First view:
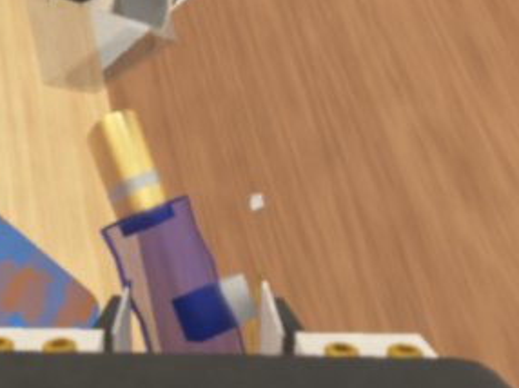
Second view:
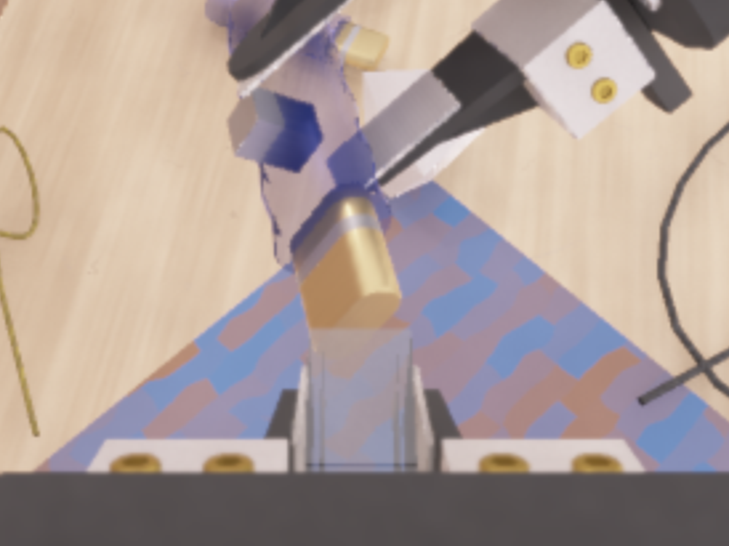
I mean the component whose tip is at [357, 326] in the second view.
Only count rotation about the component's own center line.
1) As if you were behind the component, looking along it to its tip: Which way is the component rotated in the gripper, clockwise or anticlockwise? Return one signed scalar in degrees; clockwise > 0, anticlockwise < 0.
20
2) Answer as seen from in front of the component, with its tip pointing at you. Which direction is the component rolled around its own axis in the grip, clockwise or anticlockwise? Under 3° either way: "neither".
Anticlockwise
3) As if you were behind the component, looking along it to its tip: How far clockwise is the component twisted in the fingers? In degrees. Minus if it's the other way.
20
